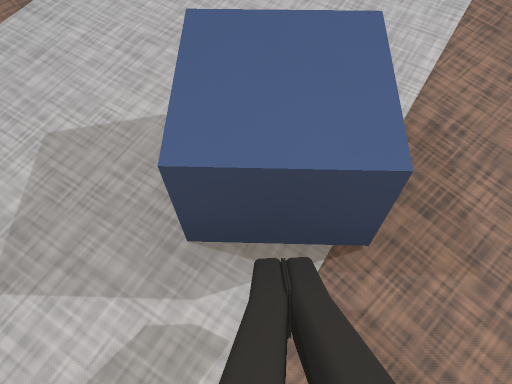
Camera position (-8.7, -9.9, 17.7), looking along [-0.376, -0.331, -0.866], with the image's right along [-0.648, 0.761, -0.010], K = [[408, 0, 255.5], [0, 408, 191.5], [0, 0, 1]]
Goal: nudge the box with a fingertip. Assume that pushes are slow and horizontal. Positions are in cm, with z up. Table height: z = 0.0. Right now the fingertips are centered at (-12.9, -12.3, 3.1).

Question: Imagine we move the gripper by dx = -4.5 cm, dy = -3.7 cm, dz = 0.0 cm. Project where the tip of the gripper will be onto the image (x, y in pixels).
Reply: (281, 149)

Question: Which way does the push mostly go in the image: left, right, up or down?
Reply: up

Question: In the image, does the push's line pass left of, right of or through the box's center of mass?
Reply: Through it

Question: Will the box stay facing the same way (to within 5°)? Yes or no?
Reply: Yes

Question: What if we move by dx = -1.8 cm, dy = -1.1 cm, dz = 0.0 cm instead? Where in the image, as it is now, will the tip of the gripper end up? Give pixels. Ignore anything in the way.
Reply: (289, 228)

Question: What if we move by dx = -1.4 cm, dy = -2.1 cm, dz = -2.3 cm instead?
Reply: (263, 244)

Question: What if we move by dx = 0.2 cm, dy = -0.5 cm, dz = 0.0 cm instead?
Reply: (270, 276)
